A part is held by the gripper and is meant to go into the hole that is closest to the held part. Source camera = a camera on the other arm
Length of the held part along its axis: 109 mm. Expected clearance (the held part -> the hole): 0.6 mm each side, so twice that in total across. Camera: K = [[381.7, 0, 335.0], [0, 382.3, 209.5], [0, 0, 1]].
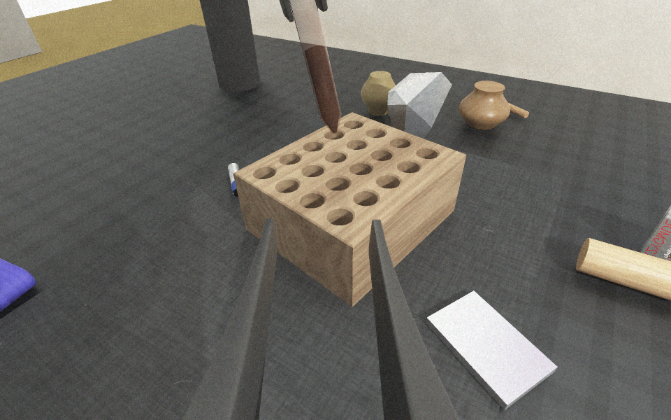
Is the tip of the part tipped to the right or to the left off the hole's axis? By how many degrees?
right, 11 degrees

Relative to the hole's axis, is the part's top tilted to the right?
no

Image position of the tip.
(334, 132)

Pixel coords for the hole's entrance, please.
(335, 156)

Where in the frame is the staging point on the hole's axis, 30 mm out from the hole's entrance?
(334, 119)

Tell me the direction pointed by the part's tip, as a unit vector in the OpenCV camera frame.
[0.21, 0.73, 0.65]

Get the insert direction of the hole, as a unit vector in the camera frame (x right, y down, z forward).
[0.02, 0.77, 0.63]

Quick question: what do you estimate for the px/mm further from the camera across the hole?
0.7

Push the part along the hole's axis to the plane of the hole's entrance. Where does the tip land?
(335, 156)

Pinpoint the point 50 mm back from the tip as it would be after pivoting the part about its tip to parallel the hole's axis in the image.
(333, 63)
